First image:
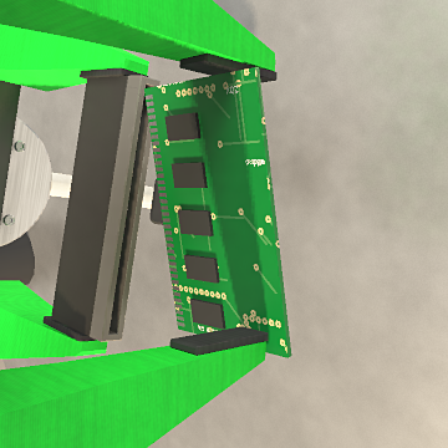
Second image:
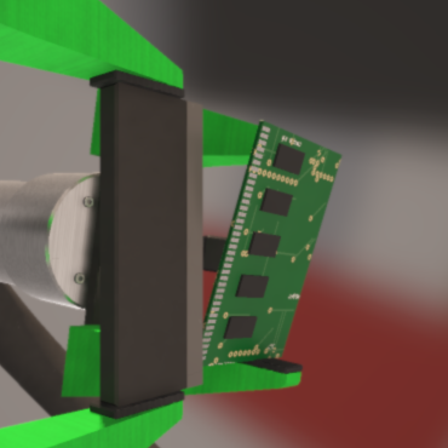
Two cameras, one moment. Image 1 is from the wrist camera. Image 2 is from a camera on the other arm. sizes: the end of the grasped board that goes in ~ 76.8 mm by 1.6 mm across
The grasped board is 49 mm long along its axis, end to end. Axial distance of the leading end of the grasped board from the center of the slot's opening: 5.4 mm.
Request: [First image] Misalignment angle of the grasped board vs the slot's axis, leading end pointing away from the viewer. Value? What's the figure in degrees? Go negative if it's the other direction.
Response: +1.6

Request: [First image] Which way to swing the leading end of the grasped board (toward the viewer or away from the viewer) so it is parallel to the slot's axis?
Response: Toward

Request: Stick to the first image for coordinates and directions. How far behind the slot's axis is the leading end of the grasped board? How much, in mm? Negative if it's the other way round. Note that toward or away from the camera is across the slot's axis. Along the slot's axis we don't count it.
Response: +7.8

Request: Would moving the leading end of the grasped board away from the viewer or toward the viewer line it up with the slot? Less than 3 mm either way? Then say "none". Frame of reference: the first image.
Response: Toward

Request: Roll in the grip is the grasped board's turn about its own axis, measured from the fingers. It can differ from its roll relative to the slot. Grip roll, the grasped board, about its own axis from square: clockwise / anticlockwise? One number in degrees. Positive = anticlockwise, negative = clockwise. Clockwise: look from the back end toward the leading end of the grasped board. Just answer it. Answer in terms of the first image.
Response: +11.9

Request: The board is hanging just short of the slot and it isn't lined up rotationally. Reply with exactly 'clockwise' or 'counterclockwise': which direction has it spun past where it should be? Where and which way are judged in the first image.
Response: counterclockwise

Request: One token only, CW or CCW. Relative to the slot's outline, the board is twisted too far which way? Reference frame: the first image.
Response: CCW

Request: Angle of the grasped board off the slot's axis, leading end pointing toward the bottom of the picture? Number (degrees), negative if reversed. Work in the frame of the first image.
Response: +4.8

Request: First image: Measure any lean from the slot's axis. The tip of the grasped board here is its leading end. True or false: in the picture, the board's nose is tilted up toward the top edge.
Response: False
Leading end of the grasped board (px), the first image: (163, 212)
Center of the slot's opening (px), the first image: (131, 209)
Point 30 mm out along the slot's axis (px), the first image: (193, 221)
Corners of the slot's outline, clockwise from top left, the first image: (146, 85), (154, 87), (117, 332), (109, 332)
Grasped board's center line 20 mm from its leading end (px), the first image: (204, 214)
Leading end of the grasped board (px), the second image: (226, 246)
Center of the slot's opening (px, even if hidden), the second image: (194, 244)
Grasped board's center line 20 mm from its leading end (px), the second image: (264, 251)
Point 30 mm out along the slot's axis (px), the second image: (255, 244)
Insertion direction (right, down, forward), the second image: [-0.66, 0.00, -0.75]
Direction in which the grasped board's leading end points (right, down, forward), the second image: [-0.64, -0.09, -0.76]
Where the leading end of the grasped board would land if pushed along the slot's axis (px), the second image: (214, 246)
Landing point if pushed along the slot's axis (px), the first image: (153, 210)
